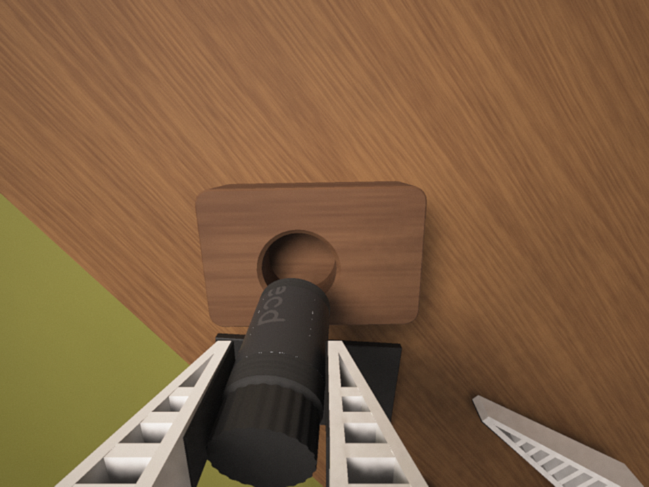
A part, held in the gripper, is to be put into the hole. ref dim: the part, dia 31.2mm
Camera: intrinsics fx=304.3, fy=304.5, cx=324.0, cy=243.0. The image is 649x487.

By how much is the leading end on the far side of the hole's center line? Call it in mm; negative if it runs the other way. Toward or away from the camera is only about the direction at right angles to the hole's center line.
11.0

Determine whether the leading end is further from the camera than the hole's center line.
yes
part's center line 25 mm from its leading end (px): (285, 347)

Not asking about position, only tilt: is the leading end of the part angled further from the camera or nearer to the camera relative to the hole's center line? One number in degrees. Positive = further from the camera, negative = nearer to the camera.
-14

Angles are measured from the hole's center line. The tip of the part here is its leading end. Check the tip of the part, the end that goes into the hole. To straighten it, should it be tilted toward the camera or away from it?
Away from it
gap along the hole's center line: 12.5 mm
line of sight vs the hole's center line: 21°
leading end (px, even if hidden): (295, 304)
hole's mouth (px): (298, 270)
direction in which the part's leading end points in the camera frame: [0.06, -0.48, 0.88]
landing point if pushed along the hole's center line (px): (297, 292)
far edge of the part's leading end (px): (290, 326)
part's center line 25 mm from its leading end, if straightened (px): (289, 335)
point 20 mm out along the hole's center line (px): (294, 287)
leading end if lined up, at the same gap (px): (296, 280)
